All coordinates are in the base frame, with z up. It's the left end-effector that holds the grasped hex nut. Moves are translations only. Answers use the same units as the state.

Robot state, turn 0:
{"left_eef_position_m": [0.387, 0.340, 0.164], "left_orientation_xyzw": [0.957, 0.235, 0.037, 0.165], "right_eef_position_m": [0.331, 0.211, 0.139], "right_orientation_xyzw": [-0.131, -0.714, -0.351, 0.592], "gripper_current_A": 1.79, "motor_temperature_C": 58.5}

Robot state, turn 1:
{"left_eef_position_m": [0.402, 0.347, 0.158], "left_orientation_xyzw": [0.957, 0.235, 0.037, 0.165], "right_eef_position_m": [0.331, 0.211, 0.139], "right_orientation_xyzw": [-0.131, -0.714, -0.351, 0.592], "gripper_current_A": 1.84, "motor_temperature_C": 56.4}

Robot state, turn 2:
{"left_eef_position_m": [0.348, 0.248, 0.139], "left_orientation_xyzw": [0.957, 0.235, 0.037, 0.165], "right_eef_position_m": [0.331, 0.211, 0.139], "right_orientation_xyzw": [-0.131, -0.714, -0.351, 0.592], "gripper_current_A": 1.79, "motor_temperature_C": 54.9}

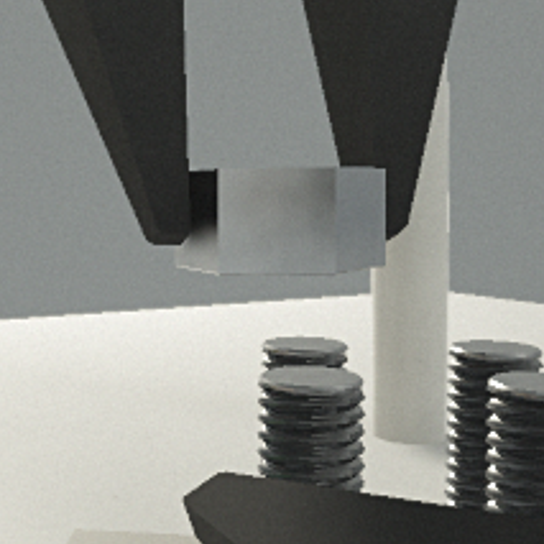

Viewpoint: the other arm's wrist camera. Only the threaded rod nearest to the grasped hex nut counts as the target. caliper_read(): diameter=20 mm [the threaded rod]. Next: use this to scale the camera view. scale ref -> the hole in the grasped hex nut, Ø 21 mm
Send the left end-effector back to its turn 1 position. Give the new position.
[0.402, 0.347, 0.158]
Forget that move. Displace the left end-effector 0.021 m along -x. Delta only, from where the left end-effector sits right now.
[-0.021, 0.000, 0.000]
